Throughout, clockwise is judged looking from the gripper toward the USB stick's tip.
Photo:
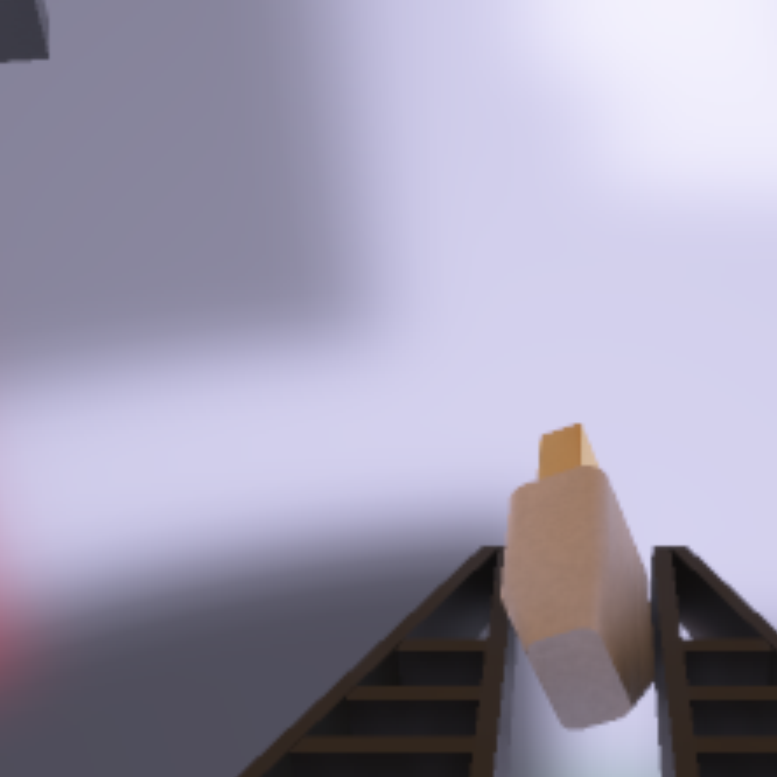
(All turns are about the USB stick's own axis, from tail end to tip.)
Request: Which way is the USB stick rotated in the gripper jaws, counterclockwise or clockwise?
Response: counterclockwise
